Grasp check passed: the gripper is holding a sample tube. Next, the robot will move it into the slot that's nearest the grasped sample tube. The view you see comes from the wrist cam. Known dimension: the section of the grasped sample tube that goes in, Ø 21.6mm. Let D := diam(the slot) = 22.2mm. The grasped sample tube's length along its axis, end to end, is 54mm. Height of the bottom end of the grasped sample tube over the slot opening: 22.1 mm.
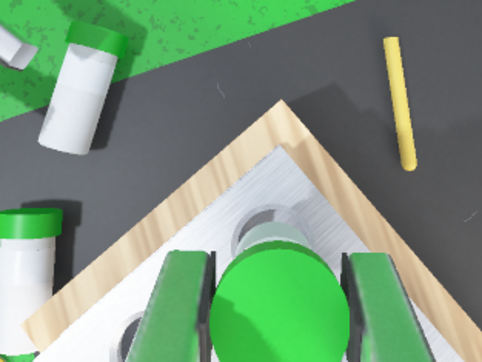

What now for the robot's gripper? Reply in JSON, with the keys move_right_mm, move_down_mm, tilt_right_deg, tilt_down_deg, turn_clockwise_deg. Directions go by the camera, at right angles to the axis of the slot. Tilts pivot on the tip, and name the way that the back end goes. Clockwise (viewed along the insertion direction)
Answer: {"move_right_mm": 0.0, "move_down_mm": -0.1, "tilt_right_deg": 0, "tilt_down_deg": 0, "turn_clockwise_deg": 0}
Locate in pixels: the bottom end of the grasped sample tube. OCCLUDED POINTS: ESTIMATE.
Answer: (273, 261)
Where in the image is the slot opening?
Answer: (273, 246)
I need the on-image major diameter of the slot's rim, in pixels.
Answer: 74 px
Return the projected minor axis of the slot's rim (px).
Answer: 71 px
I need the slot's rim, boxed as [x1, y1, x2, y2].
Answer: [237, 210, 308, 284]
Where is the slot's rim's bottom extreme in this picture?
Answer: (273, 284)
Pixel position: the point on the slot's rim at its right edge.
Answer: (308, 247)
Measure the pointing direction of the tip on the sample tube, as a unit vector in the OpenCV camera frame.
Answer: [0.00, 0.15, 0.99]
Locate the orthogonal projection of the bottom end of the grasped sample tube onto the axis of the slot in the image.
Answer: (273, 261)
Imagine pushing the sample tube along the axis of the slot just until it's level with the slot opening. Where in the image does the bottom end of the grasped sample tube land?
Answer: (272, 247)
